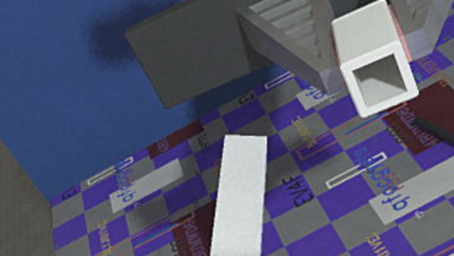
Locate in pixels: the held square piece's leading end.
(245, 153)
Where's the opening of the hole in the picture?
(379, 81)
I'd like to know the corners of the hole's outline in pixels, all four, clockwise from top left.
(351, 70), (393, 52), (407, 91), (366, 108)
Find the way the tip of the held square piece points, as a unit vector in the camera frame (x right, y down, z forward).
[0.04, -0.71, 0.70]
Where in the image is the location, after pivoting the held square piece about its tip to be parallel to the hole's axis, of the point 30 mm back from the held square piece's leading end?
(243, 234)
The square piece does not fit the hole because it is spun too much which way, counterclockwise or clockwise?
clockwise
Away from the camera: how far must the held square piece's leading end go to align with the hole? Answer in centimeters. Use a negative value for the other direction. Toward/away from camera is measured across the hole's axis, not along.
-1.0
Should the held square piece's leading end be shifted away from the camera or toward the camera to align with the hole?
Toward
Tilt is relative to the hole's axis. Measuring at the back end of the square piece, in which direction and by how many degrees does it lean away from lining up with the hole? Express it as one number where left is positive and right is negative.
+3°
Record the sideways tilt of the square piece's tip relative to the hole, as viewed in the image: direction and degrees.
Right, 3°
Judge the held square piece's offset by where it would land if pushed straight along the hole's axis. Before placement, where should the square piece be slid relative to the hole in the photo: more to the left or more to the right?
It should be slid more to the right.
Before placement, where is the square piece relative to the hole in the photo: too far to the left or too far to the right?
It's too far to the left.
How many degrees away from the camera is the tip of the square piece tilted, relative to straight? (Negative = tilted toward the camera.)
-7°
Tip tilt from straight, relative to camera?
7° toward the camera.
